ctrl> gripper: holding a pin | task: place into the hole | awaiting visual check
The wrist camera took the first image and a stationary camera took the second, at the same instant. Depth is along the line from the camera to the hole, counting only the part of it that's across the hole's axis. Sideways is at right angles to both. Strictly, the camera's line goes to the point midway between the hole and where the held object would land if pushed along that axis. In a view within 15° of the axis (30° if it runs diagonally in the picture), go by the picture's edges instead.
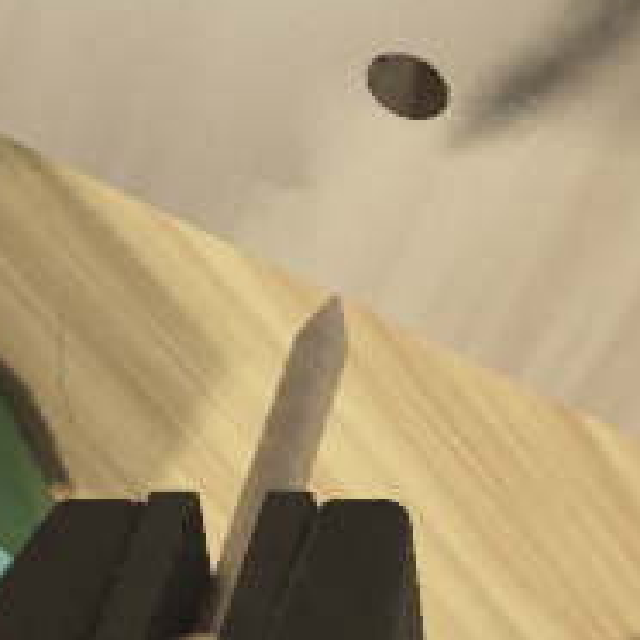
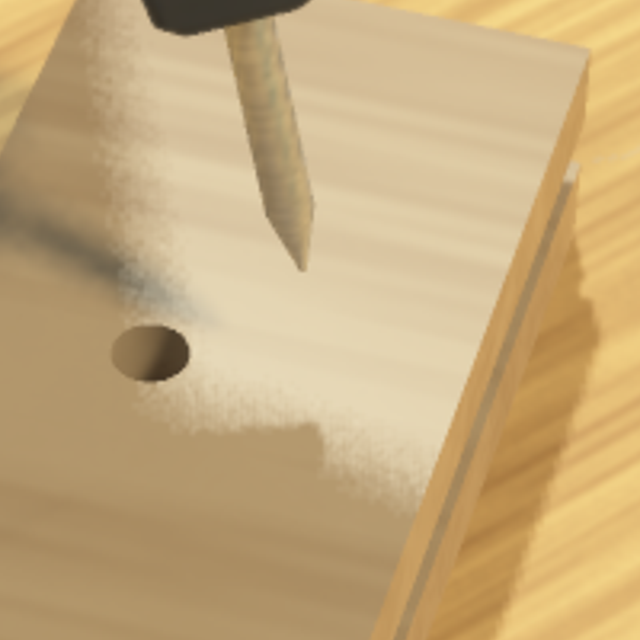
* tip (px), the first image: (337, 297)
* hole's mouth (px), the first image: (407, 86)
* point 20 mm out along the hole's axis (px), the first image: (247, 370)
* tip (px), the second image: (303, 270)
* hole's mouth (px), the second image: (150, 353)
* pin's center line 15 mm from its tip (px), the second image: (252, 39)
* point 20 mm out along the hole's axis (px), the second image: (147, 91)
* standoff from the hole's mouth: 7.5 mm
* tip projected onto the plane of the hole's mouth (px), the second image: (300, 364)
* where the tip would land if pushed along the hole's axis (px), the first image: (390, 199)
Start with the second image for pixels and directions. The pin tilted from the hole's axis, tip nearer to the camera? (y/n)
yes
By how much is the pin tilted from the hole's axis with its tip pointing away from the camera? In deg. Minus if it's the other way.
-11
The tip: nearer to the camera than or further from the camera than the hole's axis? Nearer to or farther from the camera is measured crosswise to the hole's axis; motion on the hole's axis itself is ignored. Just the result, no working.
nearer
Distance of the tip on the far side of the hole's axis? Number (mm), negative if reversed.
-0.8
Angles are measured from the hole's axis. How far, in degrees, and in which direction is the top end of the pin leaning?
11° to the left
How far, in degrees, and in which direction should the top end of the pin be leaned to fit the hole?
11° to the right
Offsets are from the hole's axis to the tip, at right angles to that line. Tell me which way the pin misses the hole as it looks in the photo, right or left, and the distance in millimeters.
Right, 8.4 millimeters
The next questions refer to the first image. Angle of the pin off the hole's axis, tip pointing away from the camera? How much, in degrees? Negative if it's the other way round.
+14
